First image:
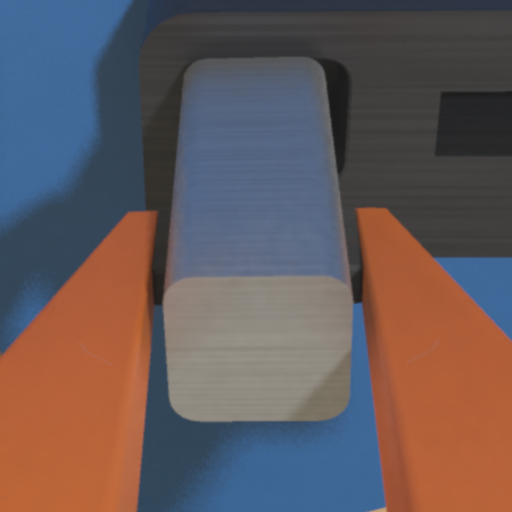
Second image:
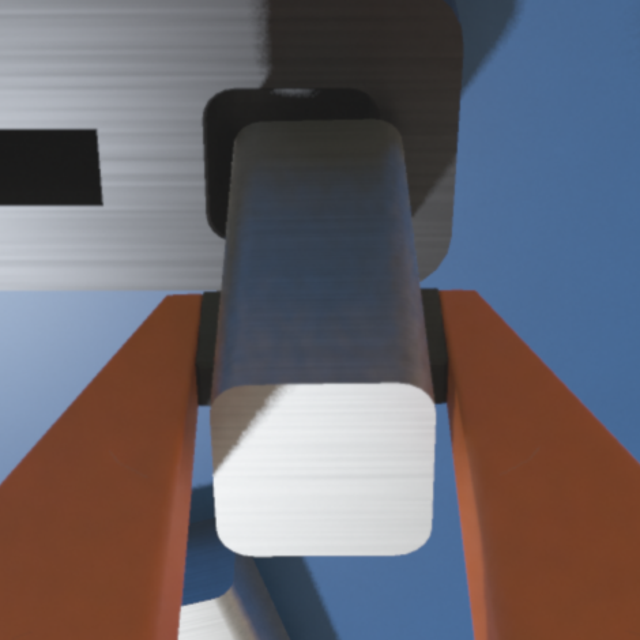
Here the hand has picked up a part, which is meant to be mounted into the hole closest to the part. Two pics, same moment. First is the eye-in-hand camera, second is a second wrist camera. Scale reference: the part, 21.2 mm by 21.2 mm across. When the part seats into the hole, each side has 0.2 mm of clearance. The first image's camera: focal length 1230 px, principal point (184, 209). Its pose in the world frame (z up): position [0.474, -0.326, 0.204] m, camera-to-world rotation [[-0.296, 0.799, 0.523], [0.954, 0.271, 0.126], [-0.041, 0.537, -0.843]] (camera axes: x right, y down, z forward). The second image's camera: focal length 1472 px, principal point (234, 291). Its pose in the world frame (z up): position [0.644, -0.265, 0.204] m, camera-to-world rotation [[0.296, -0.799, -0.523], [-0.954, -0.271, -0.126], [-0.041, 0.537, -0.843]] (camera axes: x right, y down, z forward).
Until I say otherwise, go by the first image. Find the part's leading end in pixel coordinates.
(254, 120)
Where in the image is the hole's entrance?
(277, 124)
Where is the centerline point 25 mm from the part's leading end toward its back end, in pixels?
(256, 208)
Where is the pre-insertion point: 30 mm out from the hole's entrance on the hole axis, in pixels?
(282, 230)
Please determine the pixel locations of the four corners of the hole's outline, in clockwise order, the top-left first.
(206, 61), (350, 61), (344, 184), (208, 183)
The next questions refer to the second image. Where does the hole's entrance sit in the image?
(291, 167)
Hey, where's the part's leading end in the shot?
(318, 195)
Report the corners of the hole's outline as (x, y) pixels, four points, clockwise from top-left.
(204, 91), (377, 90), (373, 240), (210, 240)
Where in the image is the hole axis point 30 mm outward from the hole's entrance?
(288, 292)
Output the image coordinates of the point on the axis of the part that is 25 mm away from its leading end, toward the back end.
(320, 300)
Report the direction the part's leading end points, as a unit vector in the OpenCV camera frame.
[0.04, -0.54, 0.84]
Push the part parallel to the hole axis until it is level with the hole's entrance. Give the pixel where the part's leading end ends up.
(318, 183)
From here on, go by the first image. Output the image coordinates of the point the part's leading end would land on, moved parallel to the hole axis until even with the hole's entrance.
(254, 111)
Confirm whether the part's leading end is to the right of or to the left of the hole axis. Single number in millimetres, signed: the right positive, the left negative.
-3.5
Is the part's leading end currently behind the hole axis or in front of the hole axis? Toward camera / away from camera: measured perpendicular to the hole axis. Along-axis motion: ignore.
in front
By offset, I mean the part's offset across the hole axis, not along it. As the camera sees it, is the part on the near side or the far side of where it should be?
the near side
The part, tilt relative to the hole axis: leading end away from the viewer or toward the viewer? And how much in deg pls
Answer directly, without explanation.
0°
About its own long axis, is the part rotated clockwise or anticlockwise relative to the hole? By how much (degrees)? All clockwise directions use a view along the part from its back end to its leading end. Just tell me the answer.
anticlockwise, 1°
